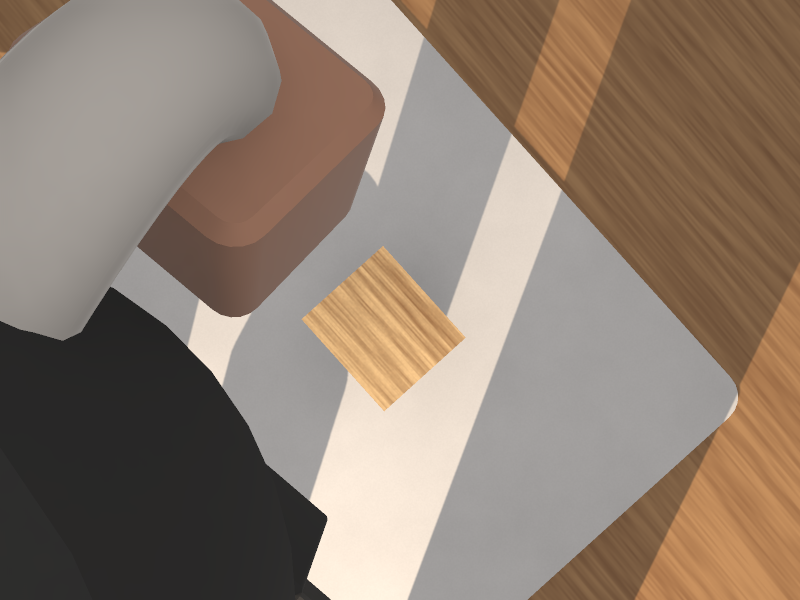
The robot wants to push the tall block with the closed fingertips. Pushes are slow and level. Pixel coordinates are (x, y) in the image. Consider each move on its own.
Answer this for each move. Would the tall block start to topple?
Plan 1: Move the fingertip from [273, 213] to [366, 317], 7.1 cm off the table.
Yes.
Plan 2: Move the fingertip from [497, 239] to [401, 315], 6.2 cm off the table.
Yes.
